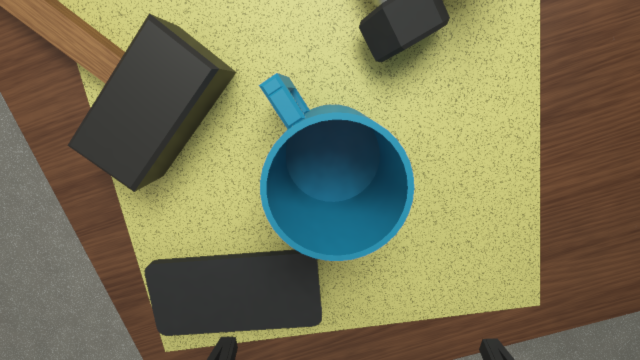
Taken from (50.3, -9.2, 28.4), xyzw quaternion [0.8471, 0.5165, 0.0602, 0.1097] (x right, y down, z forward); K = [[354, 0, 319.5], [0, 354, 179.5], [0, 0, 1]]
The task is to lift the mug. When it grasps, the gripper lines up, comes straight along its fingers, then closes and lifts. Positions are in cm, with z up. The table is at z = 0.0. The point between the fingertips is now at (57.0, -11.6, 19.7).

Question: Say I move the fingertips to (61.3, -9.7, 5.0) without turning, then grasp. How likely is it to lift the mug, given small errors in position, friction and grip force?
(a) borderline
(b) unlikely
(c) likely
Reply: b

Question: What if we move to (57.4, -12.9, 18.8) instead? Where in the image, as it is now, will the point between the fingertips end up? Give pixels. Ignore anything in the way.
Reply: (323, 348)

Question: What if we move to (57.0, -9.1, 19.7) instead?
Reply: (438, 308)

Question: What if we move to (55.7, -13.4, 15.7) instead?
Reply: (292, 266)

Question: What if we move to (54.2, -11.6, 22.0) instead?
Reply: (308, 316)

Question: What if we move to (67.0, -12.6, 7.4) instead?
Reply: (391, 335)

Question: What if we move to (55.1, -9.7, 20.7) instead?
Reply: (395, 283)

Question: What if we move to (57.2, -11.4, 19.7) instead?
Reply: (366, 343)
